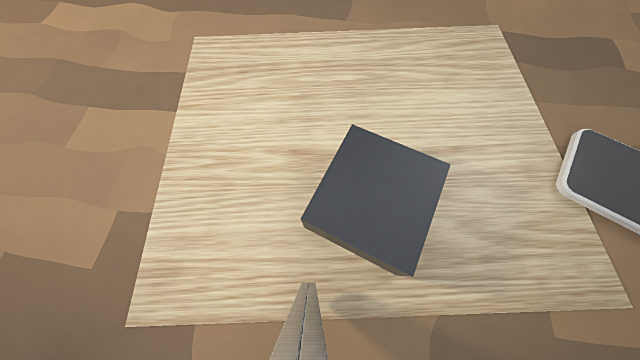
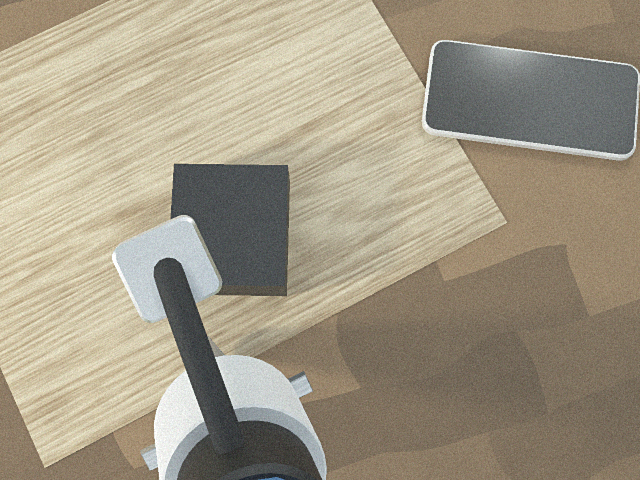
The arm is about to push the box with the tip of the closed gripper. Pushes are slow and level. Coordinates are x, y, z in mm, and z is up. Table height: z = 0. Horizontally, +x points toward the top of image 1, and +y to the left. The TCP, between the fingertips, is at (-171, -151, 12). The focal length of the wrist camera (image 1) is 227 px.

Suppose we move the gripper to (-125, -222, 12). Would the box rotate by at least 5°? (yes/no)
yes
